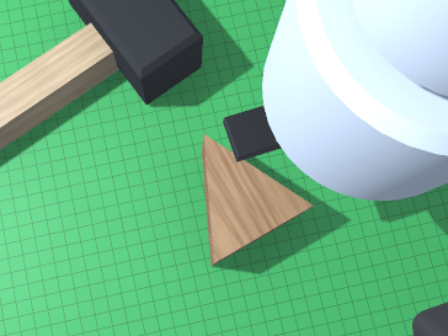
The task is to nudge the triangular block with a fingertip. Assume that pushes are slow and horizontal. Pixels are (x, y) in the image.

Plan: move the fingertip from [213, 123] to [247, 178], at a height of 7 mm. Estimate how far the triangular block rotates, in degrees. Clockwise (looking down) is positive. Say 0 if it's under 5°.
0
